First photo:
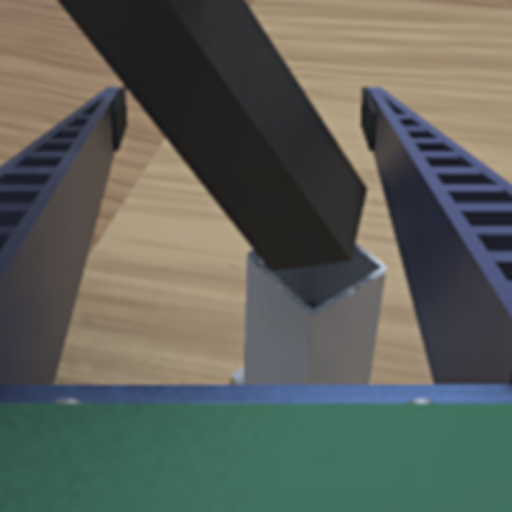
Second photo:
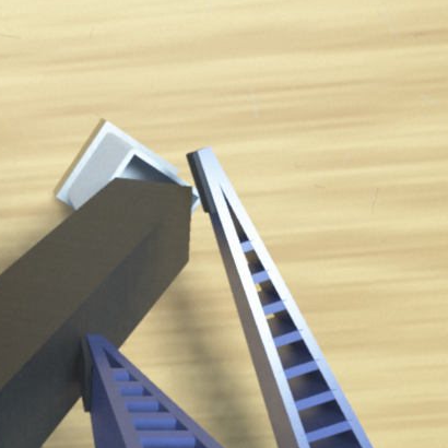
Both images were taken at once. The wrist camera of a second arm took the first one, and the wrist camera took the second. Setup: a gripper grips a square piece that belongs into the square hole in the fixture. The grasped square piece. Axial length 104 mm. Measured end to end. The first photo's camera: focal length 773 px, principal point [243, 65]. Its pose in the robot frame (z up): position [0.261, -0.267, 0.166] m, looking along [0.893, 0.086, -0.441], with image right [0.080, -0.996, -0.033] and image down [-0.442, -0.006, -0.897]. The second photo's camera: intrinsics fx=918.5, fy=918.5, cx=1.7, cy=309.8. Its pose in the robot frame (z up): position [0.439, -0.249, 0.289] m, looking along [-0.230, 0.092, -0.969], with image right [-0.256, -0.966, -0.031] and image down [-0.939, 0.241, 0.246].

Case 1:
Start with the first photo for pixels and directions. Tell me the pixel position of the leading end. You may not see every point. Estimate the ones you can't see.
[322, 233]

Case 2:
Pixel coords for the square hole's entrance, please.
[316, 260]

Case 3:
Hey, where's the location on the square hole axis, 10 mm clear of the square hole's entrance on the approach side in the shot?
[319, 226]

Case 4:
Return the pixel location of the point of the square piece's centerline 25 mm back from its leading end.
[265, 153]

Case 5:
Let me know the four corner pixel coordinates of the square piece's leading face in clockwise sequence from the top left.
[297, 208], [365, 196], [350, 260], [278, 270]

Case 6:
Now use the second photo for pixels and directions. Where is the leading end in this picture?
[153, 217]

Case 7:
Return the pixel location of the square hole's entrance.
[143, 209]

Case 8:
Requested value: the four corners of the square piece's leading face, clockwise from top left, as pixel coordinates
[121, 180], [189, 188], [186, 255], [119, 245]

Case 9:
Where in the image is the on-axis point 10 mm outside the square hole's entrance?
[151, 216]

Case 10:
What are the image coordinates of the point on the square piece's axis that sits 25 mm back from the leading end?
[117, 254]

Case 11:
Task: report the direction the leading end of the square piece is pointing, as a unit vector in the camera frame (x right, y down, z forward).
[0.46, -0.42, 0.78]

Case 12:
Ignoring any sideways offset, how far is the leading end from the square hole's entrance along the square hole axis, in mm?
8.8 mm

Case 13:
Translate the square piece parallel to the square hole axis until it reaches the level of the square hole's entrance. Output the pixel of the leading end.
[146, 211]

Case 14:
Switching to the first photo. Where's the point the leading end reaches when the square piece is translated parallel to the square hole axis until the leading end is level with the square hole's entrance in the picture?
[319, 262]

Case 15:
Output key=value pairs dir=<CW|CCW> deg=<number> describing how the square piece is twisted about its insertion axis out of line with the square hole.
dir=CCW deg=33

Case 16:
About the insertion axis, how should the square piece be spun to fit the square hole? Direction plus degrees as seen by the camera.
CW 33°

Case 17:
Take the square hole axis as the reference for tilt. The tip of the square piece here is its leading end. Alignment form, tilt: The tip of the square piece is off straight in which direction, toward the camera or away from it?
The tip is off straight by 5° away from the camera.

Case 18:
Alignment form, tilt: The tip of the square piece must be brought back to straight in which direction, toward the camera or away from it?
The tip must be brought back 5° toward the camera.

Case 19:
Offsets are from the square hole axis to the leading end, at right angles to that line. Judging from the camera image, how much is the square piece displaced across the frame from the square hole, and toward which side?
0.8 mm toward the right

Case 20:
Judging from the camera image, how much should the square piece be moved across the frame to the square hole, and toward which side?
0.8 mm toward the left

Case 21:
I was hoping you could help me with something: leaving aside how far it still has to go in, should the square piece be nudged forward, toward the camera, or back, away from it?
back

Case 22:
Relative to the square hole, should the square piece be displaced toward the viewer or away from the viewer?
Away from the viewer

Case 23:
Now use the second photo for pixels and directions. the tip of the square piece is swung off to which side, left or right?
right

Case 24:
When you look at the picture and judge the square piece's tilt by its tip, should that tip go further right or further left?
The tip should go further left.
